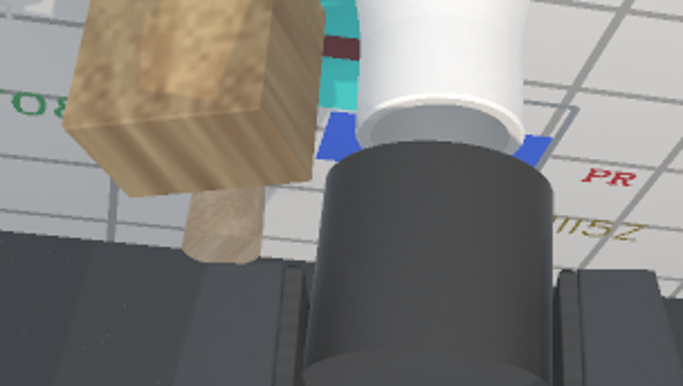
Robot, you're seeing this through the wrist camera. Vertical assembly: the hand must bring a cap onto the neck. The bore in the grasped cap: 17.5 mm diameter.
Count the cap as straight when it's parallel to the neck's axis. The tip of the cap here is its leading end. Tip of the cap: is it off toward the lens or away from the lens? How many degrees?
Toward the lens, 2°
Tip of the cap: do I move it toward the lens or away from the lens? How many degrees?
Away from the lens, 2°
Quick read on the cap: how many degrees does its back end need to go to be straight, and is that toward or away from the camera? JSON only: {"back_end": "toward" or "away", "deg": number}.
{"back_end": "toward", "deg": 2}
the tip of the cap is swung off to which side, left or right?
right
